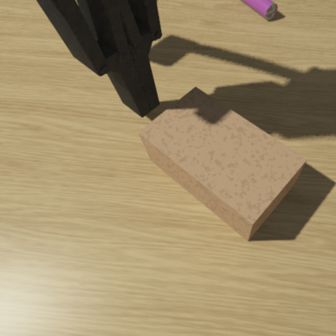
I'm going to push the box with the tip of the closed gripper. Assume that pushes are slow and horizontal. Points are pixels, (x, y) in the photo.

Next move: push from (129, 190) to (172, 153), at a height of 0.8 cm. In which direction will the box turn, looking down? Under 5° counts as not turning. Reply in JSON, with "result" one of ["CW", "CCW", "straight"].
{"result": "CW"}
